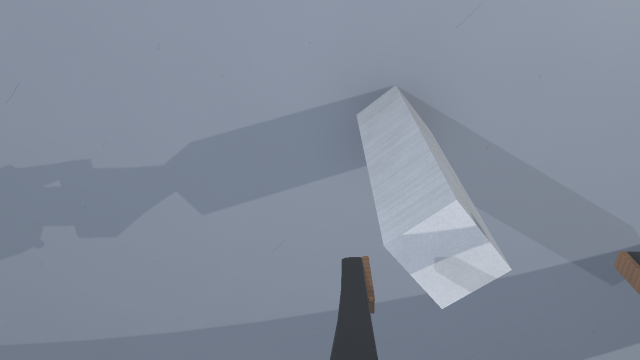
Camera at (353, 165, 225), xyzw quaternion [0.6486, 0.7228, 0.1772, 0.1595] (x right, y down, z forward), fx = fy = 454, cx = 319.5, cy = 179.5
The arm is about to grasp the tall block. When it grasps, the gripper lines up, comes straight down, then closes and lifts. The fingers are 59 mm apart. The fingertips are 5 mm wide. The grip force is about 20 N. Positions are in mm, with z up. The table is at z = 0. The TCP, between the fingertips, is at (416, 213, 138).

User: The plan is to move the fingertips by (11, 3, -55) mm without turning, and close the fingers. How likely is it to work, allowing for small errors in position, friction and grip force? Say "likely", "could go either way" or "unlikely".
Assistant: could go either way

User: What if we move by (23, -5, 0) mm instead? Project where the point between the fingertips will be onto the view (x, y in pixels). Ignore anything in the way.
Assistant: (449, 328)

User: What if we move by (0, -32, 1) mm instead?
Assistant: (358, 250)
